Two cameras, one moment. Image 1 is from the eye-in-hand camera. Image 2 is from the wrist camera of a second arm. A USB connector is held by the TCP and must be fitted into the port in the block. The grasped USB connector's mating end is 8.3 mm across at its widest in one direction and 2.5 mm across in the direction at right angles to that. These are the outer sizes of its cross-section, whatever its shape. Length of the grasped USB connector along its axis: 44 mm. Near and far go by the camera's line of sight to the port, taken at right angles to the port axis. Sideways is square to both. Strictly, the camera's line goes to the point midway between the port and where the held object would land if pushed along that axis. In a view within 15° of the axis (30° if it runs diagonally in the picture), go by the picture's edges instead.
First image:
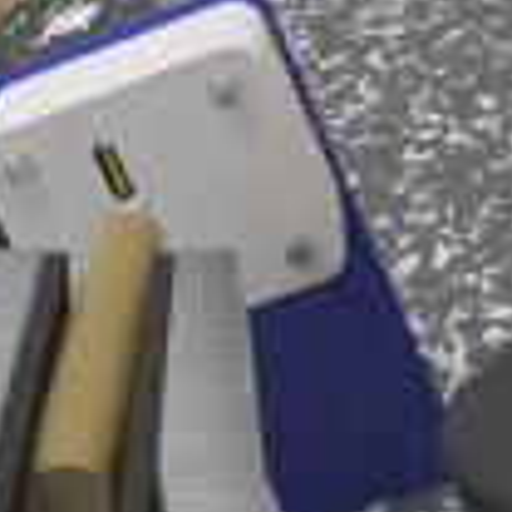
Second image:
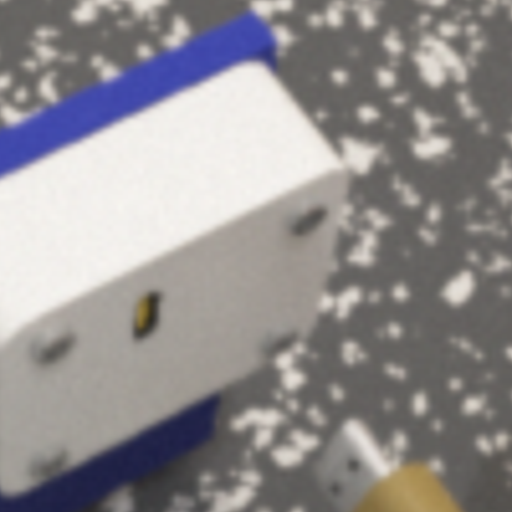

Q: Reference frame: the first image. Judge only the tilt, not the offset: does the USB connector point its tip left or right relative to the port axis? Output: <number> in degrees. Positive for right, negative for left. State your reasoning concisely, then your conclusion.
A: Tip at (137,229)
30 mm back along its center line: (97,409)
If it were straight, that would be at (106,414)
The difference has a component of 9.5 px left
At about 11.5 px/mm, that's 9.5 / 11.5 = 0.8 mm
Its rear end leans asin(0.8 / 30) = 2° that way, so its tip points right
So: +2
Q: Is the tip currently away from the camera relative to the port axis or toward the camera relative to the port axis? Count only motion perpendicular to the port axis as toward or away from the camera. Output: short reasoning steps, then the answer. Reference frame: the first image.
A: The first image: tip at (137,229), port at (113,172)
The second image: tip at (334,445), port at (146,316)
Let g be the gap along the axis, d the offset away from the first image's camera, and s the offset to the right in the first image
s ≈ 4.0 mm
In the first image it looks 5.5 mm out along the axis: 0.5 g + 0.87 d - 0.02 s = 5.5
In the second image it looks 19.8 mm out along the axis: 0.91 g + 0.24 d + 0.33 s = 19.8
Solving: g = 21.9 mm, d = -6.2 mm
So: toward
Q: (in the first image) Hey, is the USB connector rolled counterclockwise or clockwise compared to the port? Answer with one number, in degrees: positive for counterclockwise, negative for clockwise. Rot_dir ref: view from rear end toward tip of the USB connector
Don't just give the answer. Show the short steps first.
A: Across its tip, its midline runs from (126,229) to (149,230)
Matched to the port, that would run from (127,233) to (148,226)
So it's rolled about 23° clockwise
So: -23
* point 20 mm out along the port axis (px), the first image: (94,261)
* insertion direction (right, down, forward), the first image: [0.01, -0.35, 0.94]
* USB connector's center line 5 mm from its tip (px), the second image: (364,487)
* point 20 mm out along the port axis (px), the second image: (260,477)
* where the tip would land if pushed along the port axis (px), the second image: (207,271)
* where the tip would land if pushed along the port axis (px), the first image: (153,135)
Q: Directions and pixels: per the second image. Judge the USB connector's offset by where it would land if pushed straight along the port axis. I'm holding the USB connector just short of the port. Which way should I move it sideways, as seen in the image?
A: Left.
